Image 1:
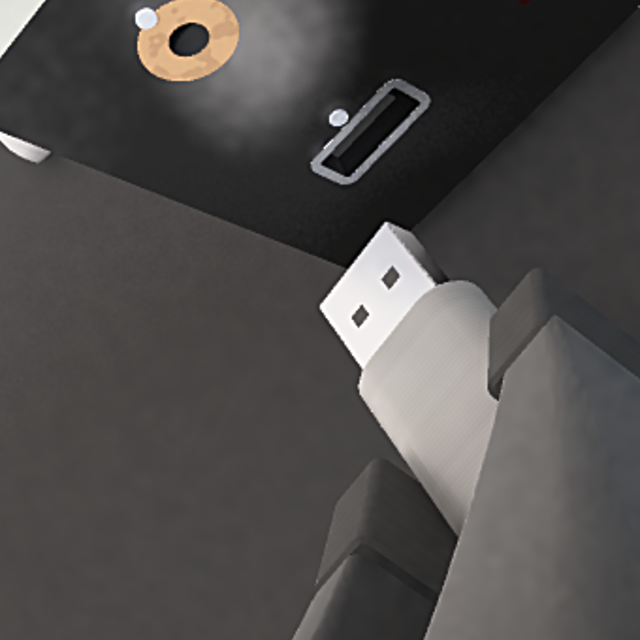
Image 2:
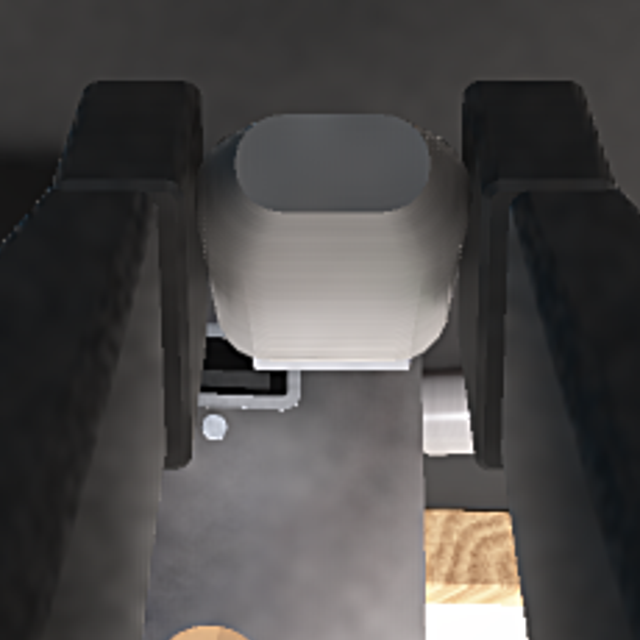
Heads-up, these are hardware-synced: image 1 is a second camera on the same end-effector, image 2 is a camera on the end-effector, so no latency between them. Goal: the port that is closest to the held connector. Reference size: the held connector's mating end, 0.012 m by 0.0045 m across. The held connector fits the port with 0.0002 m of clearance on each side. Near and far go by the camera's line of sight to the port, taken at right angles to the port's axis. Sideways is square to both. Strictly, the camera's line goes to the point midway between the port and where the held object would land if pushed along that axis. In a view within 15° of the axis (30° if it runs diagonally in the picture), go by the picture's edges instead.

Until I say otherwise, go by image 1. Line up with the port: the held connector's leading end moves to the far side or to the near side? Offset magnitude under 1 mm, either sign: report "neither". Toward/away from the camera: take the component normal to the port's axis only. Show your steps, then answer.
Image 1: leading end at (365, 269), port at (370, 133)
Image 2: leading end at (331, 342), port at (214, 365)
Let g be the gap along the axis, d the offset away from image 1's camera, and s the offset to the right in image 1
s ≈ -7.3 mm
In image 1 it looks 12.3 mm out along the axis: 0.74 g + 0.67 d + 0.02 s = 12.3
In image 2 it looks 5.5 mm out along the axis: 0.25 g + 0.97 d + 0.05 s = 5.5
Solving: g = 14.8 mm, d = 2.2 mm
Answer: Near side
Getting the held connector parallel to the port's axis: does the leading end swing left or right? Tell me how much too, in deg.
Right, 8°
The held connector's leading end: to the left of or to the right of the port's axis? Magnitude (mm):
Left, 7.3 mm
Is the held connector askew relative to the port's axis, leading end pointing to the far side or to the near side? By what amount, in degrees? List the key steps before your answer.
If it were straight, the held connector would be seen about 53° from end-on
It's seen about 48° from end-on
Its rear end leans 53 - 48 = 5° to the near side, so its leading end points to the far side
Answer: Far side, 5°
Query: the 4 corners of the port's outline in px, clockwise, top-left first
(393, 85), (422, 102), (348, 178), (318, 164)
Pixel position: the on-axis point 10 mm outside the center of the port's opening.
(403, 195)
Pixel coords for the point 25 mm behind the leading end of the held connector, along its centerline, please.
(482, 426)
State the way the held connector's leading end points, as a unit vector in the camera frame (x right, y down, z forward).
[-0.49, -0.65, 0.58]
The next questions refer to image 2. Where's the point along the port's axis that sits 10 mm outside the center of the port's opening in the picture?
(228, 336)
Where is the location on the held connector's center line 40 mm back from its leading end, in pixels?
(332, 181)
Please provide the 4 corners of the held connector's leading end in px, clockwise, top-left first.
(254, 314), (408, 314), (409, 371), (253, 370)
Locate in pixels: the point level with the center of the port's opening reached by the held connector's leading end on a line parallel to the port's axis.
(302, 384)
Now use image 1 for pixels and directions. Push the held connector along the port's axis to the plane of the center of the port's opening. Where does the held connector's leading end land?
(318, 175)
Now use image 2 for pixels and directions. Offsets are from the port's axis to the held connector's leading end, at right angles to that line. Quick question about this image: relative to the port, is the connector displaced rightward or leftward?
It's displaced rightward.
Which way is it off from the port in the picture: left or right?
Right
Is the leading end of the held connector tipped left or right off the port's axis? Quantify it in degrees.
Right, 8°
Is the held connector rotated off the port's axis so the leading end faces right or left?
Right
